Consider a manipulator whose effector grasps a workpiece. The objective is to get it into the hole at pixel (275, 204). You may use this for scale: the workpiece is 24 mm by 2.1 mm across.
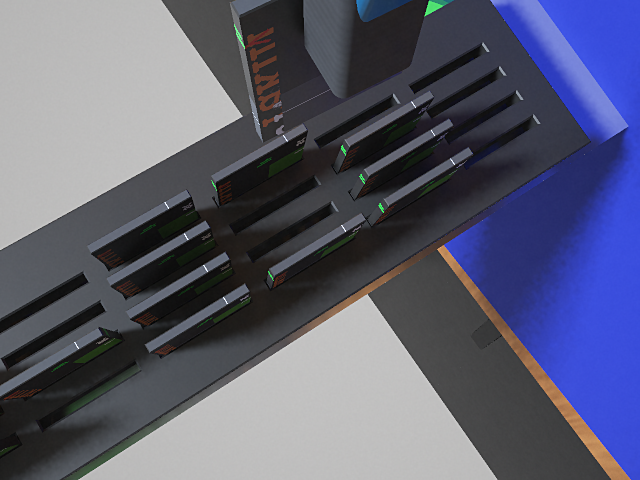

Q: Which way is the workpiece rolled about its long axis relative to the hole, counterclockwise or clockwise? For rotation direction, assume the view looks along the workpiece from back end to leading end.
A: clockwise
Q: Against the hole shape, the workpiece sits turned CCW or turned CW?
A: CW
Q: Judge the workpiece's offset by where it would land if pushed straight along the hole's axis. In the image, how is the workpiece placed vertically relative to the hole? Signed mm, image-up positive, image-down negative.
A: -0.8 mm
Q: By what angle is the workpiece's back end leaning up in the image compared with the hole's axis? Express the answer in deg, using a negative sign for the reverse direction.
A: 3
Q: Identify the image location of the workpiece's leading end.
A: [330, 102]
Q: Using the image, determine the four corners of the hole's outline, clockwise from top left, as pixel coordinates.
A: [231, 225], [314, 176], [319, 184], [236, 233]
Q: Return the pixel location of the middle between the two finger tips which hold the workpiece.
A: [334, 15]
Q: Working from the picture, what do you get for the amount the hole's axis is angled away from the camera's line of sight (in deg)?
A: 15°
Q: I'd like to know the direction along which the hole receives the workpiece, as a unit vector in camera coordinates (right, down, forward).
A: [-0.11, 0.20, 0.97]
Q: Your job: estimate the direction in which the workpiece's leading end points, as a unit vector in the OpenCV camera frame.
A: [-0.01, 0.25, 0.97]
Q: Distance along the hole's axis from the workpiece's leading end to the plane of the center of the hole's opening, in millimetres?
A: Unclear when looking along the axis: probably 63 to 80 mm. A side view would help.
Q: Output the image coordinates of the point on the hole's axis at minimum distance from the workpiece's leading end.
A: [294, 95]
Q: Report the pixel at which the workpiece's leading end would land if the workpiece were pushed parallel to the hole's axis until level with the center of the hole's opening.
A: [297, 208]
